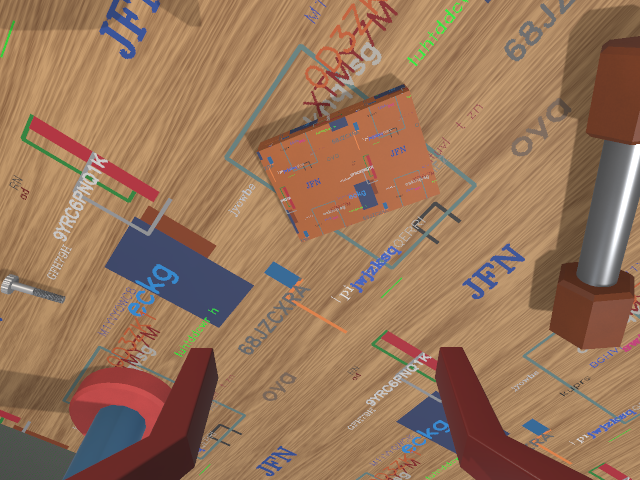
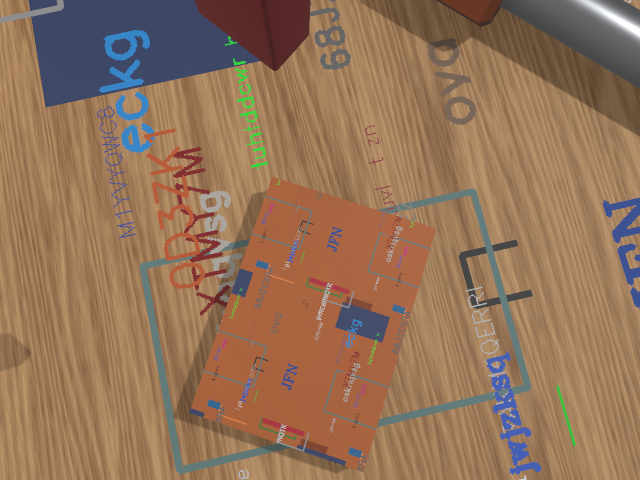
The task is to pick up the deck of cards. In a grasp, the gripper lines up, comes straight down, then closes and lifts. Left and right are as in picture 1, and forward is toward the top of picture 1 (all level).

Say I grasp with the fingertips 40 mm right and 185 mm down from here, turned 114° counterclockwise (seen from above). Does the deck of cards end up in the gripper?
No
